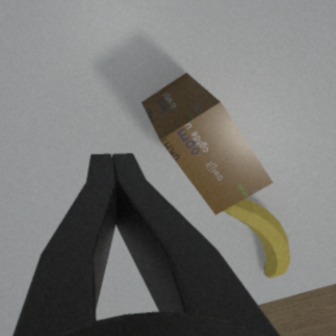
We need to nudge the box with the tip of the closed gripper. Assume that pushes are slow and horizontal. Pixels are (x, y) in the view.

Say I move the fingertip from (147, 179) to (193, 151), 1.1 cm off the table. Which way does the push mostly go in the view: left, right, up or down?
right

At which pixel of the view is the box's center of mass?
(199, 137)

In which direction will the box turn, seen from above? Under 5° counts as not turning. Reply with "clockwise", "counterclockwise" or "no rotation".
counterclockwise
